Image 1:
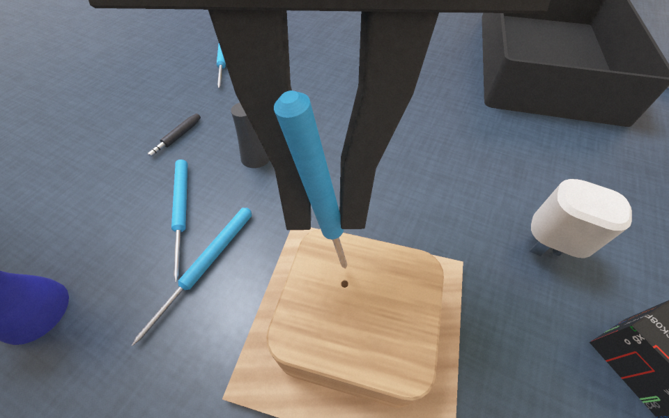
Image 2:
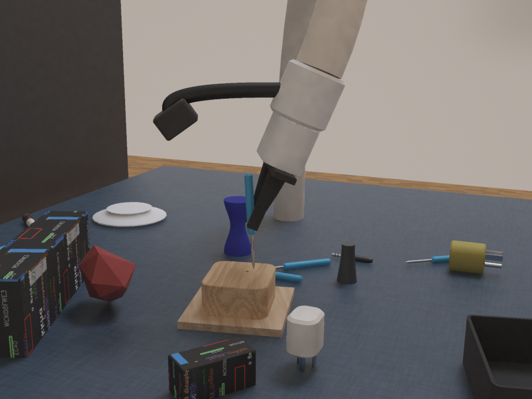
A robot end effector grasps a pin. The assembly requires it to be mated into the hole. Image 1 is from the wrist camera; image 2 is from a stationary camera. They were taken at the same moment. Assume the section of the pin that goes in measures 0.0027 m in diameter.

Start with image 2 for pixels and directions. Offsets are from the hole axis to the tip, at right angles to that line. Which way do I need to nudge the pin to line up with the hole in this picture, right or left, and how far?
Left, 6 mm
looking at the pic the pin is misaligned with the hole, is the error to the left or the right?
to the right
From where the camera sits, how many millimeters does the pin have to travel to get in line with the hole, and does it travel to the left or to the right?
6 mm, to the left
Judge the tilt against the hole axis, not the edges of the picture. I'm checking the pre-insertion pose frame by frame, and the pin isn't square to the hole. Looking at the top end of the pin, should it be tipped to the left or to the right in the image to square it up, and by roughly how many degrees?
To the right, about 4°
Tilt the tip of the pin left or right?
Left
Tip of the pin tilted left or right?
Right
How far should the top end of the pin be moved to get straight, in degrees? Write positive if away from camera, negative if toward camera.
-8°
